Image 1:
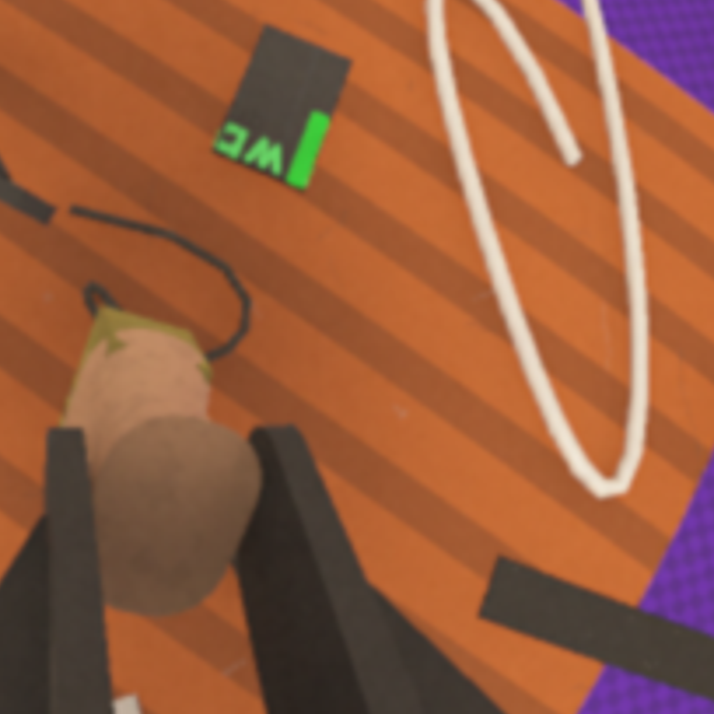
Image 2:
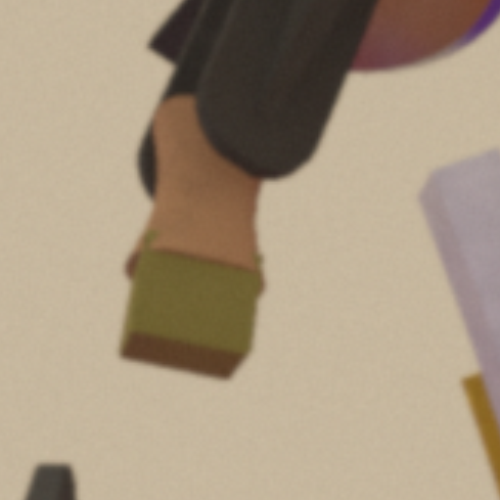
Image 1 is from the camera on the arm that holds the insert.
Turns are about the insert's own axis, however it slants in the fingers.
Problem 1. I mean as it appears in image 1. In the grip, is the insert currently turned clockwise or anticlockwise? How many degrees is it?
17° clockwise

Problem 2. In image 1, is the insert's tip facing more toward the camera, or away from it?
away

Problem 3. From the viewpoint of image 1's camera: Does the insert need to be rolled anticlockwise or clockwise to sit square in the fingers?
anticlockwise

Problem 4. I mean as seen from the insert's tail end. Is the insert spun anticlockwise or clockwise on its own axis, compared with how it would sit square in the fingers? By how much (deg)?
17° clockwise
